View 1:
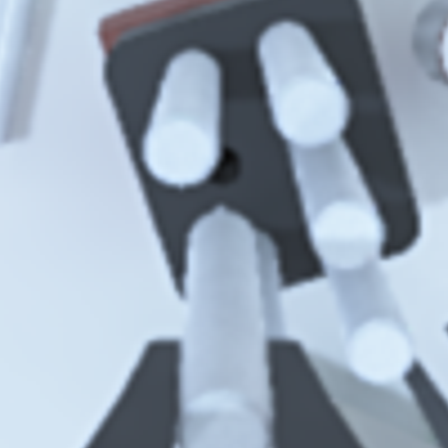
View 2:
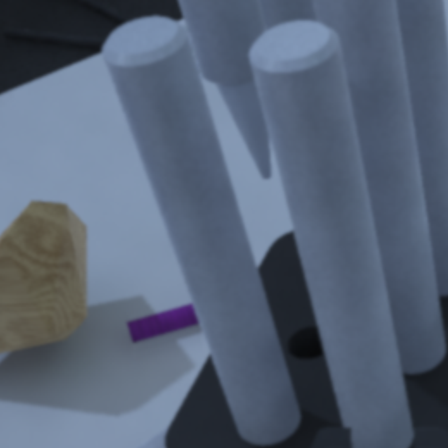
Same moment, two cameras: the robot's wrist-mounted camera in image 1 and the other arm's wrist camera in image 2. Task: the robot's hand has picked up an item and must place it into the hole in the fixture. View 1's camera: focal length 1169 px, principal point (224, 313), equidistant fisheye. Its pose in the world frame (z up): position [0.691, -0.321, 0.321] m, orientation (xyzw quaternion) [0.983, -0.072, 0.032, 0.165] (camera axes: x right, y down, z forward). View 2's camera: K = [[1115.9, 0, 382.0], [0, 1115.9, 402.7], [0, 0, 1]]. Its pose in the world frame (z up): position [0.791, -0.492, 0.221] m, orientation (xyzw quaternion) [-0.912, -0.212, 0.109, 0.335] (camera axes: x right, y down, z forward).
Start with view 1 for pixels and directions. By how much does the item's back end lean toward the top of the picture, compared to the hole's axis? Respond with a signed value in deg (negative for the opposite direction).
0
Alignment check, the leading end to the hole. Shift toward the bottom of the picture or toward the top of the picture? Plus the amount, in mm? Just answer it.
0.2 mm down
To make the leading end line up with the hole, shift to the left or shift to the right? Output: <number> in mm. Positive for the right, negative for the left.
0.0
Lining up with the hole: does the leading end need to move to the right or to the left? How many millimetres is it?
0.0 mm
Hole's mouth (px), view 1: (222, 166)
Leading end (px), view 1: (222, 210)
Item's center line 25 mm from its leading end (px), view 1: (222, 251)
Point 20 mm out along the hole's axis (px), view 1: (222, 188)
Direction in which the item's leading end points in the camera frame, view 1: [0.00, -0.35, 0.94]
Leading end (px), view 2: (266, 176)
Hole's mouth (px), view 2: (310, 342)
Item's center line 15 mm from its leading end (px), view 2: (245, 95)
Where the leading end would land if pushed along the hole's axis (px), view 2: (310, 342)
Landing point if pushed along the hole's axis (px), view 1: (222, 165)
